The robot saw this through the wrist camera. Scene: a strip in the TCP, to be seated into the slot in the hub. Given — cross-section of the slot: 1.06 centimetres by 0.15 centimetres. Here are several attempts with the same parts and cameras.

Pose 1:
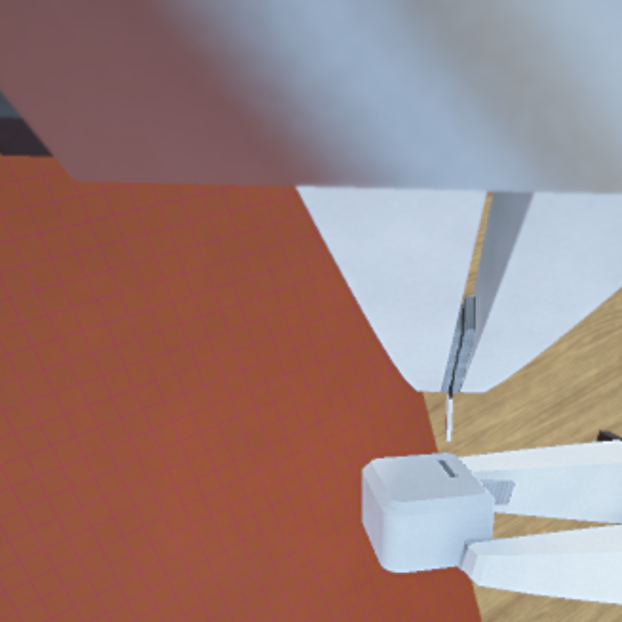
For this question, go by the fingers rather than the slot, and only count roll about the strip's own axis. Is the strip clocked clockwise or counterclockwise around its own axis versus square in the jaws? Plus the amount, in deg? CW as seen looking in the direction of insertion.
0°

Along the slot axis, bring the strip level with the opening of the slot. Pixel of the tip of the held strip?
[446, 467]

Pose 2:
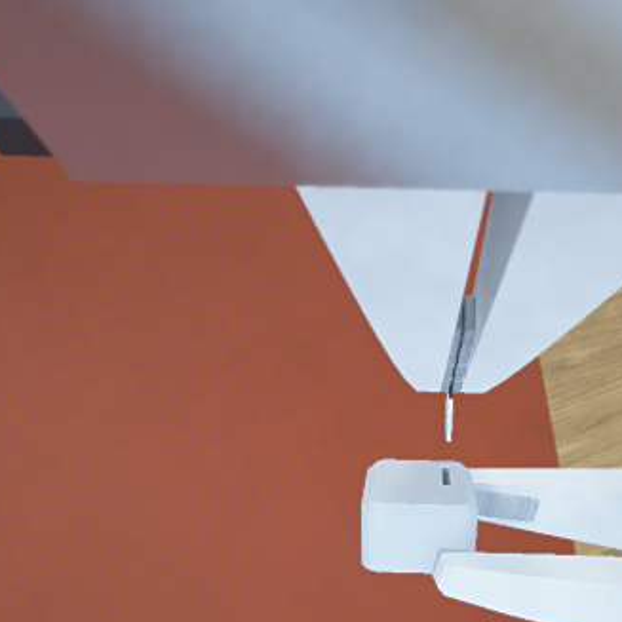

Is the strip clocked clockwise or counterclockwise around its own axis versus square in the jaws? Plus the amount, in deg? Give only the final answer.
0°

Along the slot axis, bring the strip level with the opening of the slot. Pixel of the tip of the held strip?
[445, 475]

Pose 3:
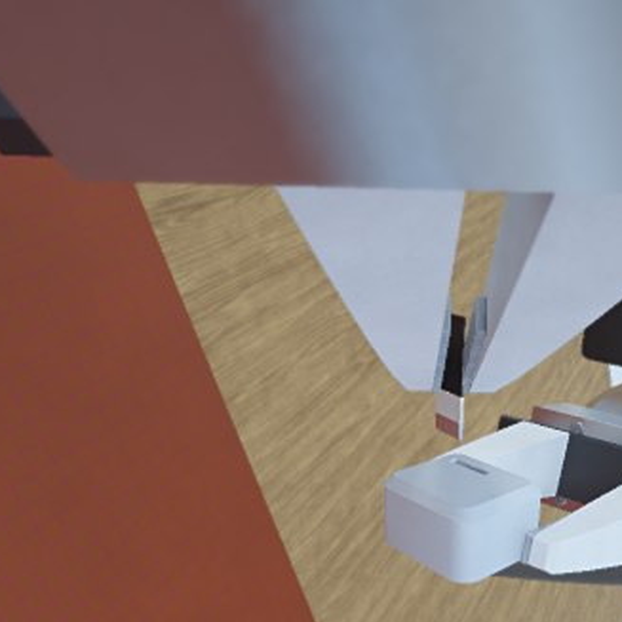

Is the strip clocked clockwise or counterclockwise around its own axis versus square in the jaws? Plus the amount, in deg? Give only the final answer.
Counterclockwise, 31°

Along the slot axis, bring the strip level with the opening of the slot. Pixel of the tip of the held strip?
[447, 460]

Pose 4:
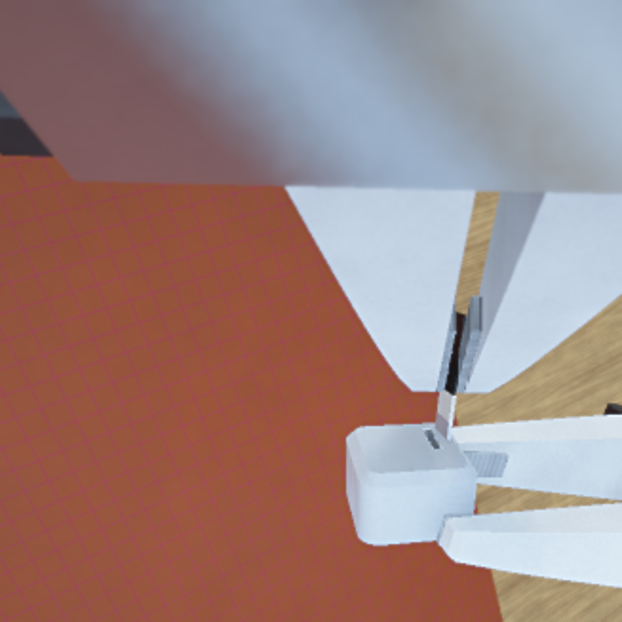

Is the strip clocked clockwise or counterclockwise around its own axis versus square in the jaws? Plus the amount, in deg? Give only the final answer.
Counterclockwise, 14°

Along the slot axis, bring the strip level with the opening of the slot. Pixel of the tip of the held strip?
[442, 437]

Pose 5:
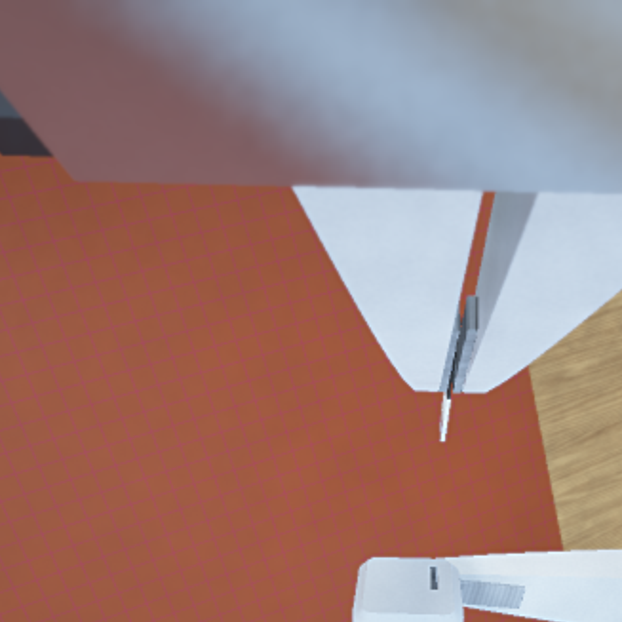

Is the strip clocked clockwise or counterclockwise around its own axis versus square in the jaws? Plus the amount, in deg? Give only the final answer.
0°

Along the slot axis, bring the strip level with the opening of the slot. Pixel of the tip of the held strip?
[435, 570]

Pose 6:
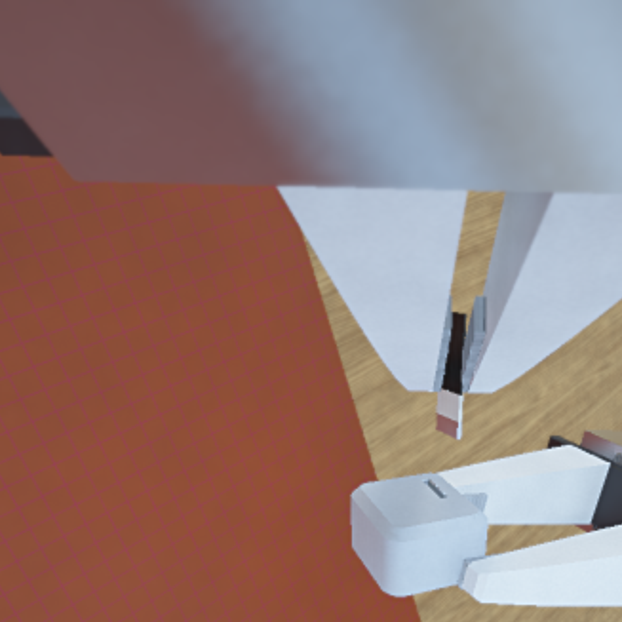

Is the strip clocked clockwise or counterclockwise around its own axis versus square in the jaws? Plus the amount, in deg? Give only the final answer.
Counterclockwise, 27°

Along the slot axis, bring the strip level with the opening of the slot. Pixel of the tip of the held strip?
[444, 494]

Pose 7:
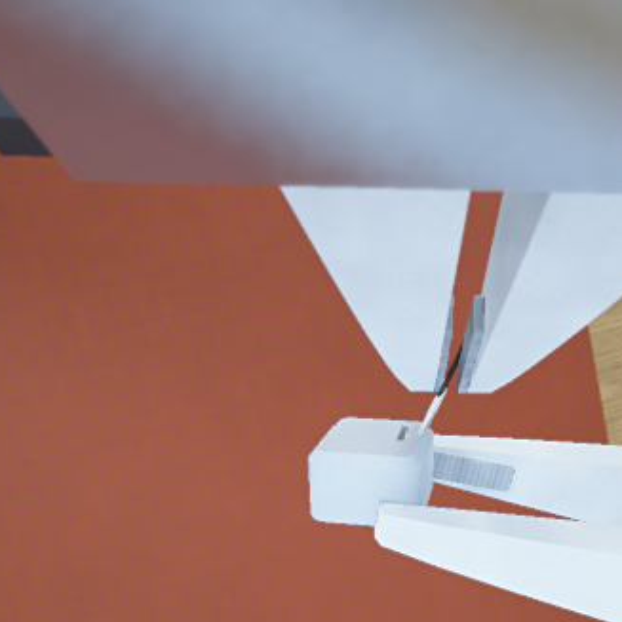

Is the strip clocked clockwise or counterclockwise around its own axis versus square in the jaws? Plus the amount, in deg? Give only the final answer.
Clockwise, 14°

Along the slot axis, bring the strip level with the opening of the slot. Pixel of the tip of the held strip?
[423, 435]

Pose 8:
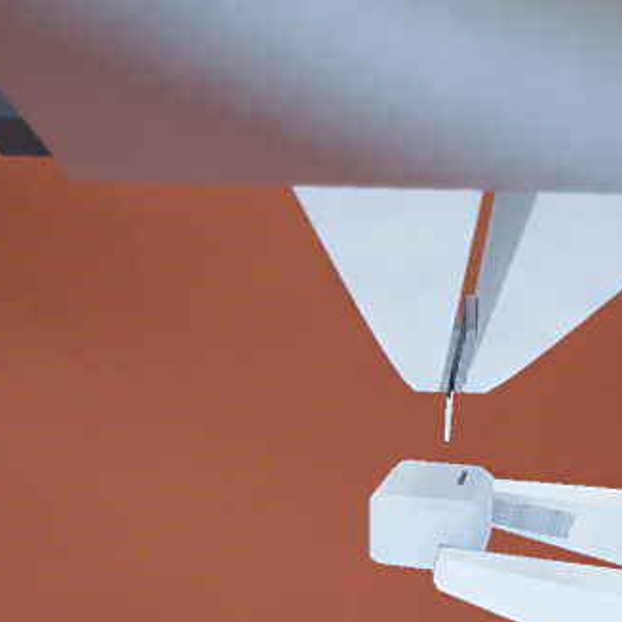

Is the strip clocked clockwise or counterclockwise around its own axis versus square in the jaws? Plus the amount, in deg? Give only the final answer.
Clockwise, 5°

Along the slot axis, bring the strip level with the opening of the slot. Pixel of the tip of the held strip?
[446, 477]
